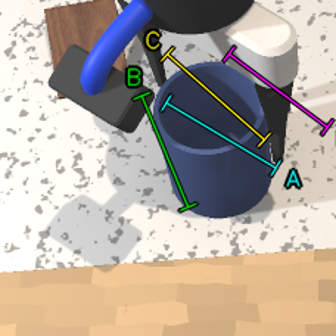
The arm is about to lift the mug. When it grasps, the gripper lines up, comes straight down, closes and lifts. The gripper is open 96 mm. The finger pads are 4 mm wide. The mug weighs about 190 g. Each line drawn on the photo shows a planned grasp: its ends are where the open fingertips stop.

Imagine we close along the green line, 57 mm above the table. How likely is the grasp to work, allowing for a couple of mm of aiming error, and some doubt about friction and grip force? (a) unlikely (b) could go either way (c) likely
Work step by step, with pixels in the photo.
Open fingertips: [141, 95] and [188, 207]
Way in: clear.
The fingers overlap it by 29 mm from their tips.
They meet a corner or a slope.
That's too steep for friction to hold.
Answer: a
